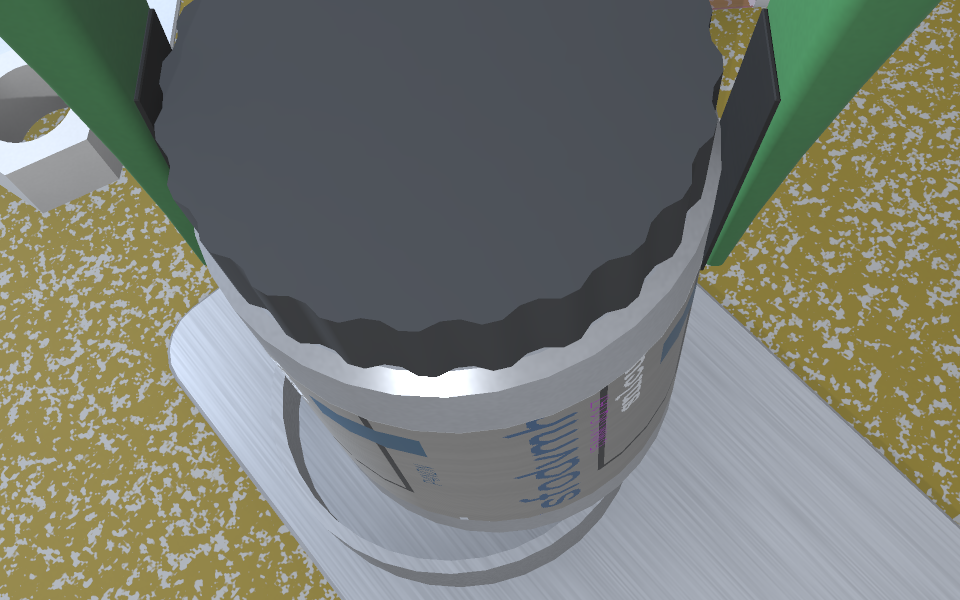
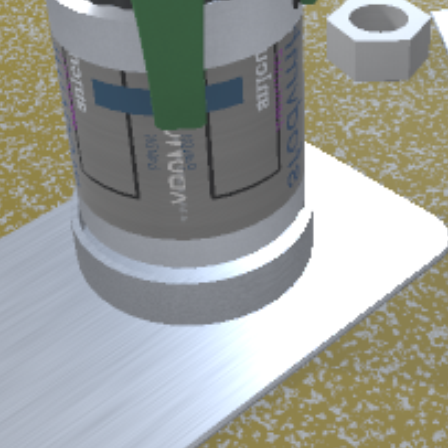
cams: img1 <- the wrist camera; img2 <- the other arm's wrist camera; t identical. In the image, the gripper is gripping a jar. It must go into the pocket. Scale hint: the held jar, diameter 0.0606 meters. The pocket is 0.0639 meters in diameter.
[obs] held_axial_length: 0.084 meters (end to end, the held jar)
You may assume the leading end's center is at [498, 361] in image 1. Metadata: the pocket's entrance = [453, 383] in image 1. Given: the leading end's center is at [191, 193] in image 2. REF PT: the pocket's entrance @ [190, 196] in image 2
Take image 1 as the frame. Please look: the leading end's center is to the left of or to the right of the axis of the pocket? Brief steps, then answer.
Leading end at [498, 361], pocket at [453, 383]
Gap along the axis ≈ 8.3 mm
Pushed straight in, it lands at [502, 377]
Its miss has a component of 48.7 px right
Scale that way ≈ 5.46 px/mm
Offset = 48.7 / 5.46 = 8.9 mm
Answer: Right
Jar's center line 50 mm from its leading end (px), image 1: [468, 226]
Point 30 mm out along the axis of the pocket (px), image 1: [430, 319]
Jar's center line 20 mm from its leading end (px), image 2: [186, 133]
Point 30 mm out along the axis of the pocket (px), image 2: [182, 108]
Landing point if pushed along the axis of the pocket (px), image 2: [193, 217]

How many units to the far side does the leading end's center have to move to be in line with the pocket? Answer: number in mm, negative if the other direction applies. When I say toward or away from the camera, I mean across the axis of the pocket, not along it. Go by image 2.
+9.0

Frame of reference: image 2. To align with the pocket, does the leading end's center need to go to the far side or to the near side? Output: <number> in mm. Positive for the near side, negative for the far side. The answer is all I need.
-9.0
